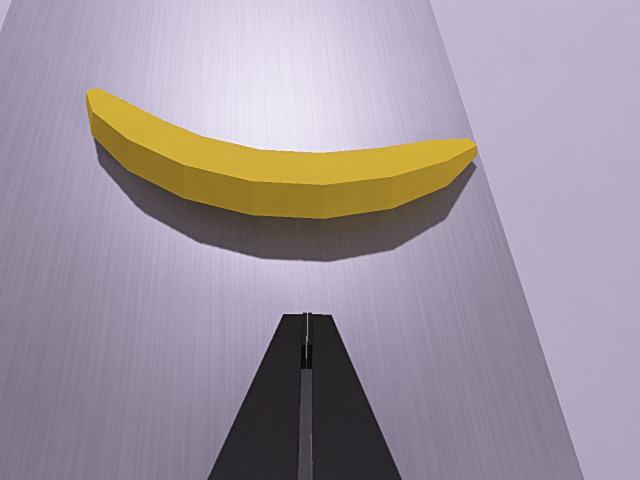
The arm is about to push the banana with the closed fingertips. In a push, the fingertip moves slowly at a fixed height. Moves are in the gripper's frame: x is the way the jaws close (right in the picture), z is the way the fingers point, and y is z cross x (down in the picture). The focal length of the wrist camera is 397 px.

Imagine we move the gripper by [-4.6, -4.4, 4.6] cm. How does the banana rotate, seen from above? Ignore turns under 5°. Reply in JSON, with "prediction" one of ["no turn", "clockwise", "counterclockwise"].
{"prediction": "clockwise"}

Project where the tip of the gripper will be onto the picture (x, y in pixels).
[197, 169]

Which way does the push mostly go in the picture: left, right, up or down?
up

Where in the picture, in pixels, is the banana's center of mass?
[264, 165]

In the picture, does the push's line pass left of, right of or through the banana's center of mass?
Left of it
